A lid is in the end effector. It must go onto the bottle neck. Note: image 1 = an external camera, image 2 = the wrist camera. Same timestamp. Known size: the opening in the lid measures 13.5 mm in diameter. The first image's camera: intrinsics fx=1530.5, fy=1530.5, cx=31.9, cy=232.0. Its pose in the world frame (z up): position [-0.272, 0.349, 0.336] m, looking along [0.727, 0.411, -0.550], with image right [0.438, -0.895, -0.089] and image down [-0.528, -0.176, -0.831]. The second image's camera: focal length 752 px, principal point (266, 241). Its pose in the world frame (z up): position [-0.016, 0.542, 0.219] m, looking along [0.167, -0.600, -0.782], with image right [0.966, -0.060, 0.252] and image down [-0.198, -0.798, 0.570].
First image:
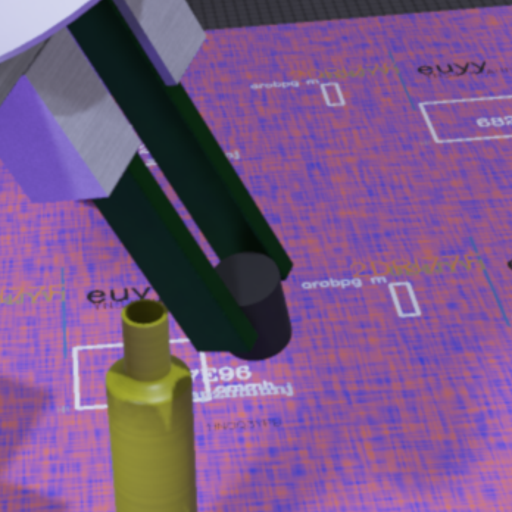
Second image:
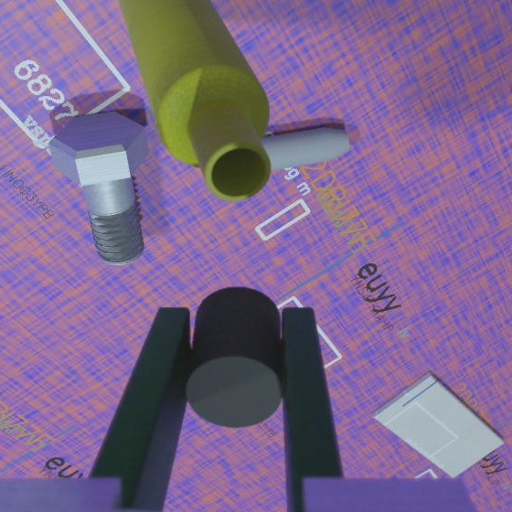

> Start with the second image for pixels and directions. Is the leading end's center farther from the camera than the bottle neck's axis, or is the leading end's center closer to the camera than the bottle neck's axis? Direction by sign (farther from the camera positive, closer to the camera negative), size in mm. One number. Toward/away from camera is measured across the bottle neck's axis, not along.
29.0

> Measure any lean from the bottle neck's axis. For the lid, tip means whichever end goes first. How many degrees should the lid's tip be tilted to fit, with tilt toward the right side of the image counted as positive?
-13°

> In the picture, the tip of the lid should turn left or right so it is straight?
left
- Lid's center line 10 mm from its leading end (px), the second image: (236, 354)
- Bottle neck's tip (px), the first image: (144, 312)
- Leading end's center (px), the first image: (257, 334)
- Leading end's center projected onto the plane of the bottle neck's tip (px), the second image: (234, 309)
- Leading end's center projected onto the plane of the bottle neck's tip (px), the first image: (257, 345)
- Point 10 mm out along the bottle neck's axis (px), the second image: (252, 204)
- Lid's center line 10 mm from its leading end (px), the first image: (250, 307)
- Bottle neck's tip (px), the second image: (238, 172)
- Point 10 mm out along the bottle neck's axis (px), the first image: (142, 279)

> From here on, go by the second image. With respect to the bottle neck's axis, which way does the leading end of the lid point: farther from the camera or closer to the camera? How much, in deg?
8° farther

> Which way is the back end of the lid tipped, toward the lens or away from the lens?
Toward the lens
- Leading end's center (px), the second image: (238, 320)
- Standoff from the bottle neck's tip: 3.2 mm
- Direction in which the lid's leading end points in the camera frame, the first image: [0.27, 0.69, 0.68]

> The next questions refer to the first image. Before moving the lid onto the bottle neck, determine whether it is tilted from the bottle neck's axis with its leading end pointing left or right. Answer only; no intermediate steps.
Right

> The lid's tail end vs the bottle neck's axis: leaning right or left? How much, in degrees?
10° left
